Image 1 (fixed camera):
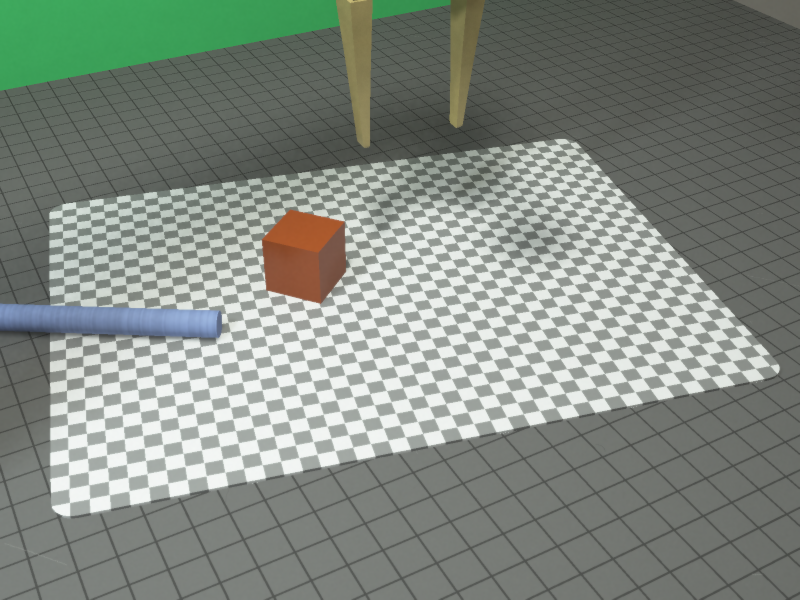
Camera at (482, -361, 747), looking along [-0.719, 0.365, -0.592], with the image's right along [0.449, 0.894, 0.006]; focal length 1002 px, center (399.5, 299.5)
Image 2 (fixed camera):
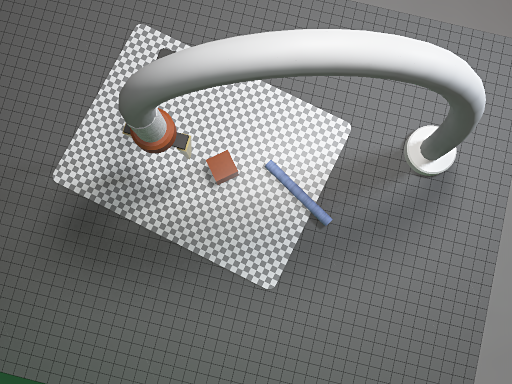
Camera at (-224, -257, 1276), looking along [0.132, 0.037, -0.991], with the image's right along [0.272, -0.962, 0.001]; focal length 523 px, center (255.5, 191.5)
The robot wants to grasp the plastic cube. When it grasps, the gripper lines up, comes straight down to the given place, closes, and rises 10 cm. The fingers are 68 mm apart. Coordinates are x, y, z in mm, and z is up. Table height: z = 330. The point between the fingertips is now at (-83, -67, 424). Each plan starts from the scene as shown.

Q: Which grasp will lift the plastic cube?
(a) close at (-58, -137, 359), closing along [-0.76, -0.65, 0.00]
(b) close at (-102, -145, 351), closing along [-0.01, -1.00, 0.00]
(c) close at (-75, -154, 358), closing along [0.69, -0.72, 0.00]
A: (c)

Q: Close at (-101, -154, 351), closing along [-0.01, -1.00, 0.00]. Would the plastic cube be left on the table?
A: Yes.

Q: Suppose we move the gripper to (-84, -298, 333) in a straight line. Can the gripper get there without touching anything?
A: No.

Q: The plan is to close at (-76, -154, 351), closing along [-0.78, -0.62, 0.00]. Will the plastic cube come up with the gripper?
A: Yes.

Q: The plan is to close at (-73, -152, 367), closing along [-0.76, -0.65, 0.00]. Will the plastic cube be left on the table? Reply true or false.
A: false

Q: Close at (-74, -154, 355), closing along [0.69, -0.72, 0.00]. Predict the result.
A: It's held firmly, and lifts cleanly.

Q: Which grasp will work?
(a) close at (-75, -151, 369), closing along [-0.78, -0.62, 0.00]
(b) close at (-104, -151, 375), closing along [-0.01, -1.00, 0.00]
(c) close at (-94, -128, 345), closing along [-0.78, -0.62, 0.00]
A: (a)
